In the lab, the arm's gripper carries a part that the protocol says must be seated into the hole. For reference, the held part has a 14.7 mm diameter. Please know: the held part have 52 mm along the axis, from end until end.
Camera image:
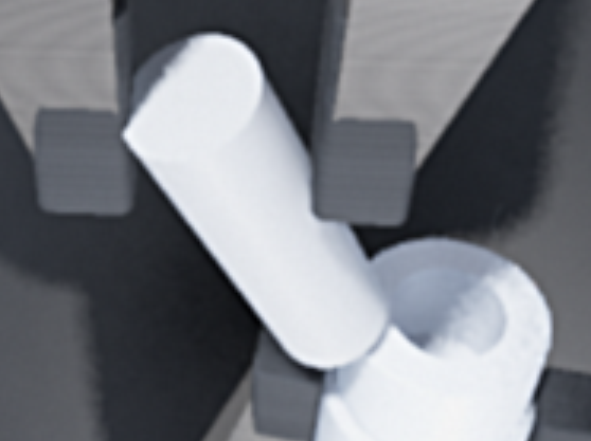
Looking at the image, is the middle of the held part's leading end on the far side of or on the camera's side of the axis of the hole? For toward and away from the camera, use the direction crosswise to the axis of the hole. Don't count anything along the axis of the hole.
Camera's side

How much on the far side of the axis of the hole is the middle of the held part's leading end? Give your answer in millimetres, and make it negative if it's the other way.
-7

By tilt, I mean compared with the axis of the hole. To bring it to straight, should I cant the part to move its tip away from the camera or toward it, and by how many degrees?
Tip toward the camera, 17°

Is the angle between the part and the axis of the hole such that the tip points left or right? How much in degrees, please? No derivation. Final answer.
Right, 18 deg

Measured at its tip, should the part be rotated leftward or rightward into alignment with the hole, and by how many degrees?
Leftward, 18°

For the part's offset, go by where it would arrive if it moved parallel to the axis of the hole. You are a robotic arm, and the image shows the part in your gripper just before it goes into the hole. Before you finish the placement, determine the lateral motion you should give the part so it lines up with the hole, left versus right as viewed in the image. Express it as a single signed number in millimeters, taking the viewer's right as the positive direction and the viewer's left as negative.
+15 mm

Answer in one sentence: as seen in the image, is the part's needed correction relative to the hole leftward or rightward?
Its needed correction is rightward.

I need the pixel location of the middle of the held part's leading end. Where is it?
[331, 313]

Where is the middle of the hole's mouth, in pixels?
[448, 313]

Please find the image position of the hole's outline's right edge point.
[507, 325]

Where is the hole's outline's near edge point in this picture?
[440, 359]

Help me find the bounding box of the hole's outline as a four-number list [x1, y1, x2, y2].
[389, 268, 507, 360]

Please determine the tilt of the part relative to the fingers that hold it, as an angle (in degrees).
24 deg

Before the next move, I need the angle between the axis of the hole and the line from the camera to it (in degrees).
39 deg

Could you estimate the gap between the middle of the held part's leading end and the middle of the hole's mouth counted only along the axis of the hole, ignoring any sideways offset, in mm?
3 mm

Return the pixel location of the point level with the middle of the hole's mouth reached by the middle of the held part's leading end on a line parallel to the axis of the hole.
[328, 328]

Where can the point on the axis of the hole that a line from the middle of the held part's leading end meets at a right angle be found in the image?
[452, 298]

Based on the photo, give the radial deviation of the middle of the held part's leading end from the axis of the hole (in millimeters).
16 mm
